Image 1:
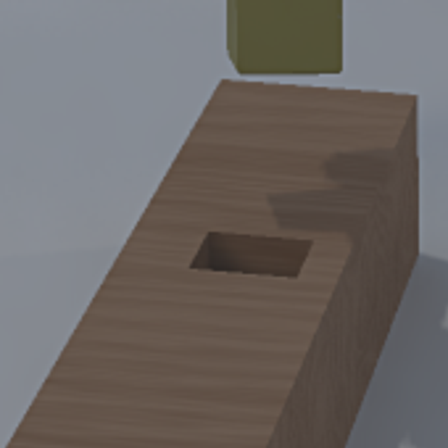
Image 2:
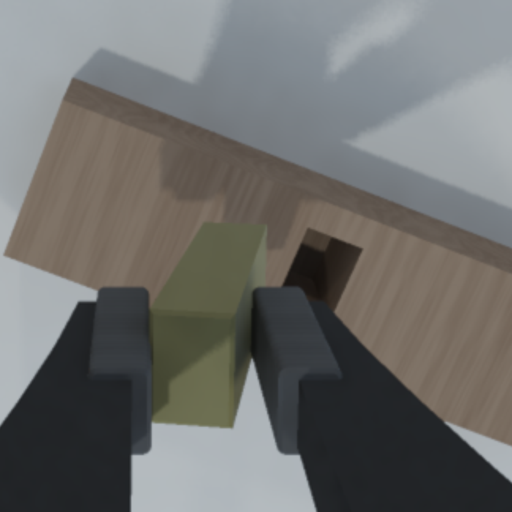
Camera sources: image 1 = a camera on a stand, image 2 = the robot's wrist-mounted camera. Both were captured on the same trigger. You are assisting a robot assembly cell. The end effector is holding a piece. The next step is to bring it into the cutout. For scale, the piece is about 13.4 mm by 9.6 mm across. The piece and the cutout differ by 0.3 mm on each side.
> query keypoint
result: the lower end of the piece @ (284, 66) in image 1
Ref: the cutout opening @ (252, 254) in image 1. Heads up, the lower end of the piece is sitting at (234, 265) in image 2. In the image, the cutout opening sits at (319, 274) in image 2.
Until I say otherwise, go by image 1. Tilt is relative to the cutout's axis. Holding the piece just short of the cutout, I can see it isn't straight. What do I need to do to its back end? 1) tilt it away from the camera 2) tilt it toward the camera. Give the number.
2
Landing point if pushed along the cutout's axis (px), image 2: (227, 232)
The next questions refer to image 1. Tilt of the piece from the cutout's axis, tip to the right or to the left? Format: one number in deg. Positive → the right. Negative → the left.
-2.7
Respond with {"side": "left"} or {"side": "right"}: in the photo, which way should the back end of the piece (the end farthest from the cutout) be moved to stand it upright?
{"side": "left"}
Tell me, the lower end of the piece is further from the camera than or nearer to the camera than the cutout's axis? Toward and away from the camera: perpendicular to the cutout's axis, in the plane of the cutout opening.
Further
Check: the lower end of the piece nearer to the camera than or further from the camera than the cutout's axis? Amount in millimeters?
Further, 16.5 mm
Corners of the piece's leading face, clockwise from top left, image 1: (231, 58), (326, 57), (337, 74), (240, 75)
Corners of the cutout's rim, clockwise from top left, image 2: (307, 227), (363, 248), (330, 321), (275, 300)
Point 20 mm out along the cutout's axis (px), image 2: (336, 315)
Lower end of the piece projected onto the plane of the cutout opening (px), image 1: (290, 194)
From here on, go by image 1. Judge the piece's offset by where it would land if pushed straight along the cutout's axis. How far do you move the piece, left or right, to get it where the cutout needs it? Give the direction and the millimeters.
5.4 mm left
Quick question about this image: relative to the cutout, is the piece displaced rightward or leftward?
It's displaced rightward.
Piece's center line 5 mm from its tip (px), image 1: (284, 27)
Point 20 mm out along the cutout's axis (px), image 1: (243, 109)
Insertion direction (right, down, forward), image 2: [0.01, -0.24, 0.97]
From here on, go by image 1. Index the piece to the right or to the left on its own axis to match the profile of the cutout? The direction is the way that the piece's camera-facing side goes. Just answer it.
Left
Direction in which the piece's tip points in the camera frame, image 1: [-0.05, 0.89, 0.45]
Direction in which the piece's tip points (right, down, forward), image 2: [0.18, -0.17, 0.97]
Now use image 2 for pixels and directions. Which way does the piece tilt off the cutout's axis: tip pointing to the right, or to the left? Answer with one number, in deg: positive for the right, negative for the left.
7.6
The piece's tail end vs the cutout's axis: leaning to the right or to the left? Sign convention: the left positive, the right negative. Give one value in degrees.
7.6
